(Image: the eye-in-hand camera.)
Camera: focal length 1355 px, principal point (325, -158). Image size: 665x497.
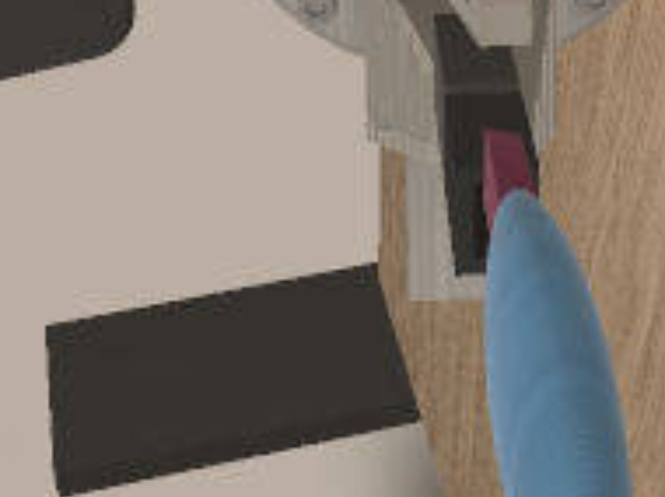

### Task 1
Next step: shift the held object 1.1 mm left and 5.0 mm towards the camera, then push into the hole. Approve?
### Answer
No. That move goes the wrong way. Swing the held object's back end 3° away from the camera, pivoting on its leading end. Move the held object 1.1 mm left and 5.0 mm away from the camera. Then slide it straight in.
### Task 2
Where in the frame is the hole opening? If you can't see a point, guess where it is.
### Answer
(496, 221)
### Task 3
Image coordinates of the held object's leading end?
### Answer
(502, 162)
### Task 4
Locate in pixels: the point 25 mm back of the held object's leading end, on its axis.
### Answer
(556, 420)
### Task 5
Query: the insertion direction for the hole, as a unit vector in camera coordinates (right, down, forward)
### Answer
[0.01, -0.36, 0.93]
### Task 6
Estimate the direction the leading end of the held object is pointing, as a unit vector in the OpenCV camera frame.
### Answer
[0.01, -0.32, 0.95]
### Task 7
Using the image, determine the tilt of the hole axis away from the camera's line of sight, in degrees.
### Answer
37°
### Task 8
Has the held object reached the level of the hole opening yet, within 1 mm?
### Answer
yes
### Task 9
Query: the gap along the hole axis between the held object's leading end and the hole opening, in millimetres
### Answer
0.3 mm
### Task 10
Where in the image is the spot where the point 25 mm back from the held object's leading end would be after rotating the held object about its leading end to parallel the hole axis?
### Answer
(556, 438)
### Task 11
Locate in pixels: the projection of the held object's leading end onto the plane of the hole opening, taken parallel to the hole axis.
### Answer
(501, 160)
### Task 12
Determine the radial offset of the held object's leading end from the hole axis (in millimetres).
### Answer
5.1 mm
